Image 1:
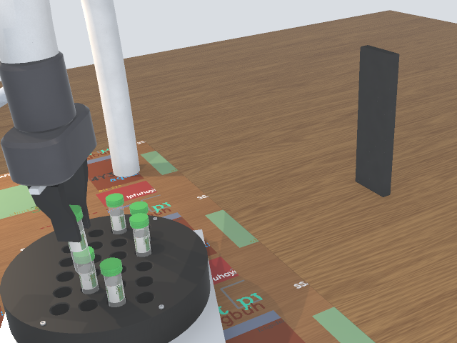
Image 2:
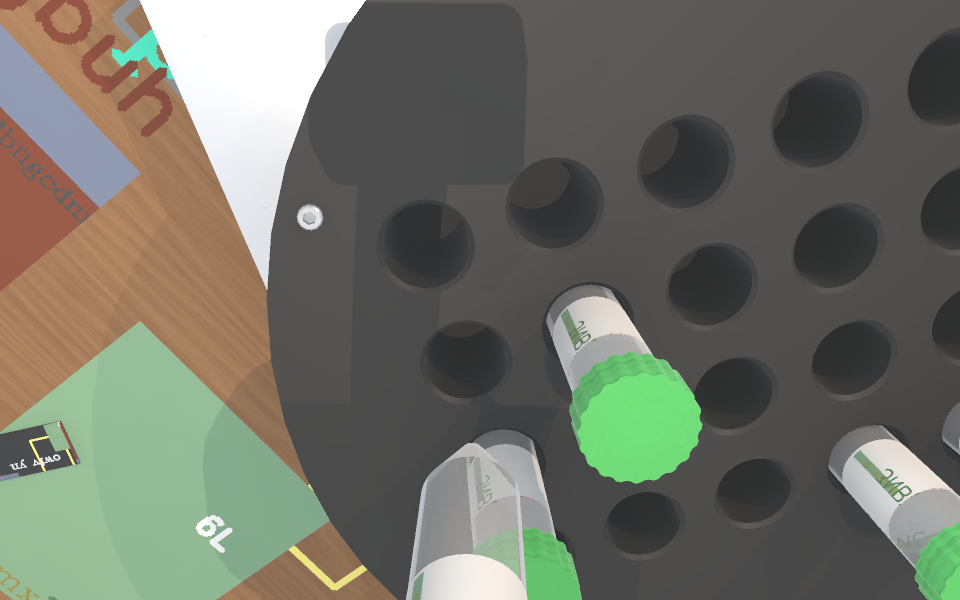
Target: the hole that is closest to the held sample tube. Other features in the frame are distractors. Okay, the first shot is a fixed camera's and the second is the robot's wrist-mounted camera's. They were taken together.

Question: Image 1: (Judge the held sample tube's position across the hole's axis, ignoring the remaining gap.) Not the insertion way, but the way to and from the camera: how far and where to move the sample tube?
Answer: 2.2 mm farther from the camera
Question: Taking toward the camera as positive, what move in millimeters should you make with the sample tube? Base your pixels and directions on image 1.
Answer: -2.2 mm
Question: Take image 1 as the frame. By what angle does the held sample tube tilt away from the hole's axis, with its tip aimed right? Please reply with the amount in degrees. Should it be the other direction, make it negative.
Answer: 2.5
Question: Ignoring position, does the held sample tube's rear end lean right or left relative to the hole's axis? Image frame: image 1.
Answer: left
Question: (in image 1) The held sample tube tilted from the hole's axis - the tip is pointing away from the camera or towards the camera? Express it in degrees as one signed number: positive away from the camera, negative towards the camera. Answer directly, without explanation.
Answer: 3.3
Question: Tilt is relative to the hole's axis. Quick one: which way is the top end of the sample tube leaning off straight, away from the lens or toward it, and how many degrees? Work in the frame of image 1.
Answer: Toward the lens, 3.3°
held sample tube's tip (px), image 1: (87, 279)
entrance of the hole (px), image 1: (88, 304)
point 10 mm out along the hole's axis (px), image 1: (87, 297)
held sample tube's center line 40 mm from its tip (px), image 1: (79, 248)
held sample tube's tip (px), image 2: (472, 452)
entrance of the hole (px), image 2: (466, 363)
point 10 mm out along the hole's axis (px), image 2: (468, 382)
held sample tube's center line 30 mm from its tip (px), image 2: (468, 550)
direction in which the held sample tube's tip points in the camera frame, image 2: [0.01, -0.34, 0.94]
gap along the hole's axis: 32.5 mm
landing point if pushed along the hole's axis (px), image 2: (465, 379)
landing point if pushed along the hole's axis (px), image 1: (92, 305)
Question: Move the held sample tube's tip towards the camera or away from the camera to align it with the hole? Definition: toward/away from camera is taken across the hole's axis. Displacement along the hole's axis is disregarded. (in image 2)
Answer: towards
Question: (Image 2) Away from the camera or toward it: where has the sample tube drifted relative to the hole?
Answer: Away from it
